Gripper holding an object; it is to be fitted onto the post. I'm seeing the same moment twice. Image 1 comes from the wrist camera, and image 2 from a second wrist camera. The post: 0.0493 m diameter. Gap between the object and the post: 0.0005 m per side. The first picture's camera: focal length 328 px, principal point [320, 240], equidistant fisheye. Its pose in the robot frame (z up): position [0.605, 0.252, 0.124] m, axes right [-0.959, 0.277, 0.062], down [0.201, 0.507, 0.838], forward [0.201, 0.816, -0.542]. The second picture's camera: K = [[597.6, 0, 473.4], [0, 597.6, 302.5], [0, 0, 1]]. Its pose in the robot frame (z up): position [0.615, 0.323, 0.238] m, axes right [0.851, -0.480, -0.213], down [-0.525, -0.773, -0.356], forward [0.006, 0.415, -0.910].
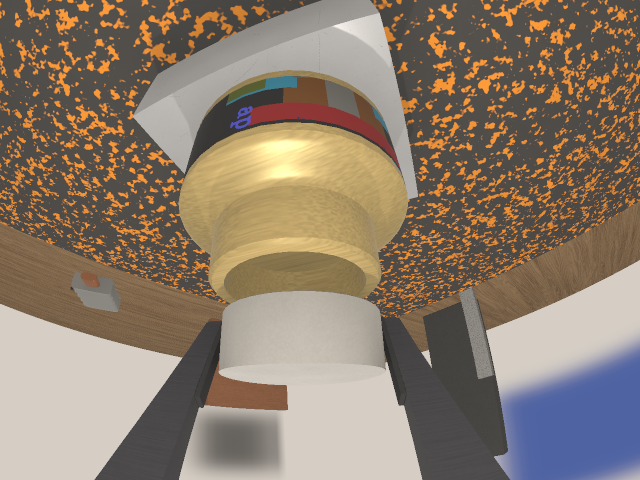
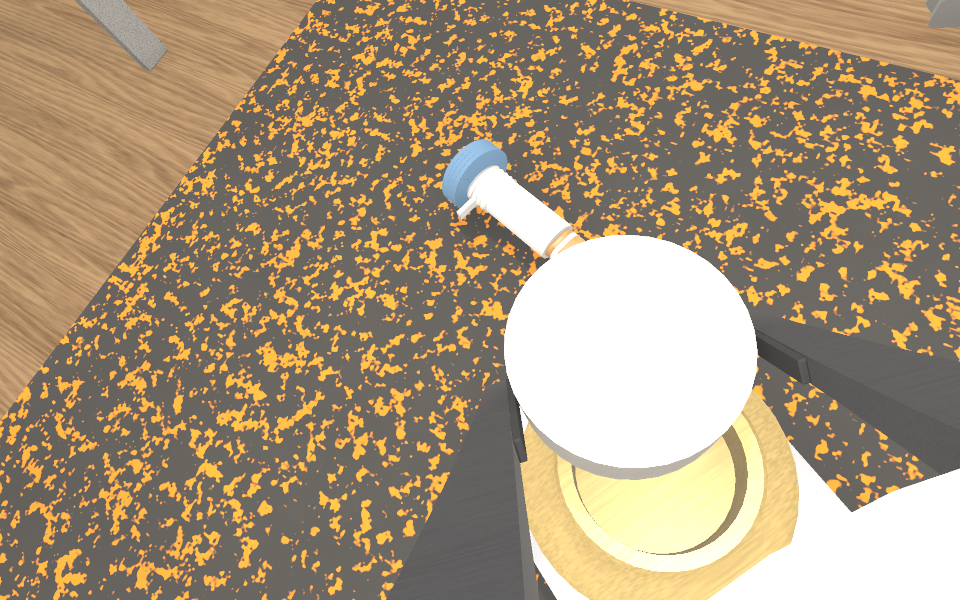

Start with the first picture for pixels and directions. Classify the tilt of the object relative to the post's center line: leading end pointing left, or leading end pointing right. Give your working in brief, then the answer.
Leading end at [301, 319]
20 mm back along its center line: [302, 376]
If it were straight, that would be at [304, 376]
The difference has a component of 1.8 px left
At about 3.04 px/mm, that's 1.8 / 3.04 = 0.6 mm
Its rear end leans asin(0.6 / 20) = 2° that way, so its leading end points right
So: Right
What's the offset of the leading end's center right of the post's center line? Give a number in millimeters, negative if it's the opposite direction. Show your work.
Leading end at [301, 319], post at [295, 288]
Gap along the axis ≈ 1.3 mm
Pushed straight on, it lands at [301, 316]
Its miss has a component of 5.0 px right
Scale that way ≈ 3.16 px/mm
Offset = 5.0 / 3.16 = 1.6 mm
So: 1.6
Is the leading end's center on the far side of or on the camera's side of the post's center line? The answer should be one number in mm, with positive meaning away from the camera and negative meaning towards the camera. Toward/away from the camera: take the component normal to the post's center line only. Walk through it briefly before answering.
Leading end at [301, 319], post at [295, 288]
Gap along the axis ≈ 1.3 mm
Pushed straight on, it lands at [301, 316]
Its miss has a component of 28.3 px away from the camera
Scale that way ≈ 1.17 px/mm
Offset = 28.3 / 1.17 = 24.2 mm
So: 24.2
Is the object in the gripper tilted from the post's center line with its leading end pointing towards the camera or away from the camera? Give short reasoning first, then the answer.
Leading end at [301, 319]
20 mm back along its center line: [302, 376]
If it were straight, that would be at [304, 376]
The difference has a component of 0.3 px away from the camera
At about 0.47 px/mm, that's 0.3 / 0.47 = 0.6 mm
Its rear end leans asin(0.6 / 20) = 2° that way, so its leading end points towards the camera
So: Towards
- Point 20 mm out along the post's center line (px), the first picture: [297, 357]
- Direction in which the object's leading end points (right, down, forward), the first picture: [-0.03, -0.85, 0.52]
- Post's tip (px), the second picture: [656, 463]
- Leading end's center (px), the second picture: [622, 368]
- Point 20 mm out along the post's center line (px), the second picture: [663, 453]
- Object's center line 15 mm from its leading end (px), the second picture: [624, 349]
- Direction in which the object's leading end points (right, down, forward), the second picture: [0.19, 0.39, 0.90]
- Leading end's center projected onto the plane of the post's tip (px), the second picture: [622, 369]
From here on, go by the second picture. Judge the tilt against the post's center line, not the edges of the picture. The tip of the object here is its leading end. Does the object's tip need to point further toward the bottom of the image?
No
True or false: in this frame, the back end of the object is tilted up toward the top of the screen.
True
